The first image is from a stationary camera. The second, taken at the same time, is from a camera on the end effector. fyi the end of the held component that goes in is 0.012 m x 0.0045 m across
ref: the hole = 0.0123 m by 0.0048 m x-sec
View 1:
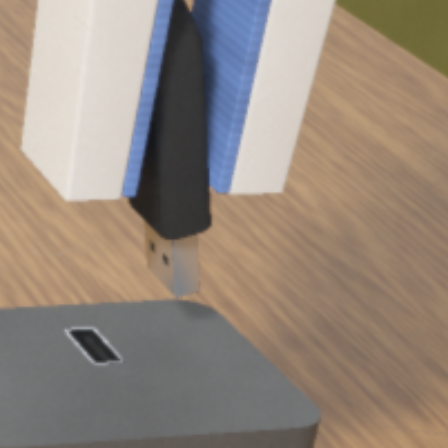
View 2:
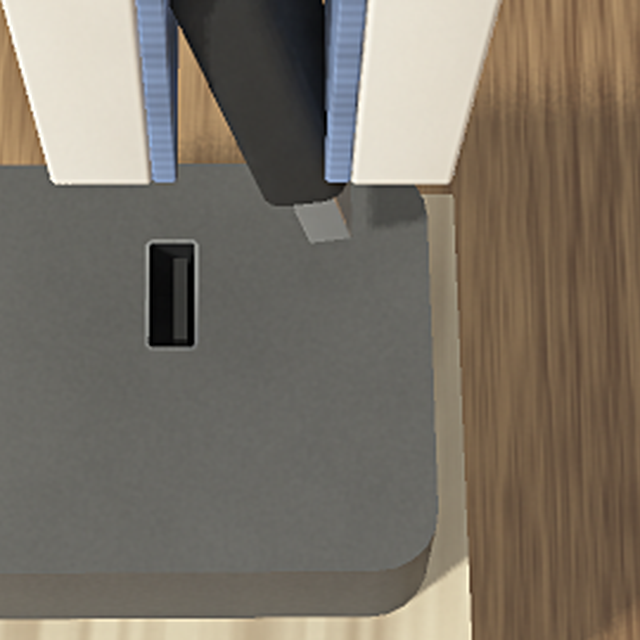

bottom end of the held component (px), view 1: (173, 279)
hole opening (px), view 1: (93, 345)
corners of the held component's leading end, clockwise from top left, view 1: (146, 268), (171, 261), (201, 291), (175, 298)
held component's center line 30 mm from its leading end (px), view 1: (163, 116)
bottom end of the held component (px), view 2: (330, 189)
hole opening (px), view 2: (172, 294)
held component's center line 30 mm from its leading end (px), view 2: (260, 27)
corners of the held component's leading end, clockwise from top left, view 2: (308, 141), (350, 136), (352, 238), (309, 244)
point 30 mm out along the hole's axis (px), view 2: (160, 140)
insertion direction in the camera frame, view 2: [0.00, 0.31, 0.95]
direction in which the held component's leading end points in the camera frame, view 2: [0.24, 0.29, 0.93]
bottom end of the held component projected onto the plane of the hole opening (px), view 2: (327, 225)
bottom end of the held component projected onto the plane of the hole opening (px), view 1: (166, 319)
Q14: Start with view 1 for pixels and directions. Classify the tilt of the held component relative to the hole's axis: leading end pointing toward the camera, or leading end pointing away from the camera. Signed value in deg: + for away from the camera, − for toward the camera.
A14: 7
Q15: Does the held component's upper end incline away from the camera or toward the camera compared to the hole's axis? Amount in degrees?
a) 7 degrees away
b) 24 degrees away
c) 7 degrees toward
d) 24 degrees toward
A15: c
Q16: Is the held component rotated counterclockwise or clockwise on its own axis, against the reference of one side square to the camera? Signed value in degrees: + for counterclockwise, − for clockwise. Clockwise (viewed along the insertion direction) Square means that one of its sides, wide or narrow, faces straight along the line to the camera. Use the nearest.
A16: 22
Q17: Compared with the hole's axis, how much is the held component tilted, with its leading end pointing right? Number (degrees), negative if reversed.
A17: 12
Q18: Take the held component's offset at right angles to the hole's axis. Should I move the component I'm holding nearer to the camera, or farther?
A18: I should move it nearer.
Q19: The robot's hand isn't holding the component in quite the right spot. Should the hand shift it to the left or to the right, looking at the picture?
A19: It should shift it to the left.
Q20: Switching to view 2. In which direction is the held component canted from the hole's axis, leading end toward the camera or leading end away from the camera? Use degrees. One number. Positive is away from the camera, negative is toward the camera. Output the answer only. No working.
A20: 1
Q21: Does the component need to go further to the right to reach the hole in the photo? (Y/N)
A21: N
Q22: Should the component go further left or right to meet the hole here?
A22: left
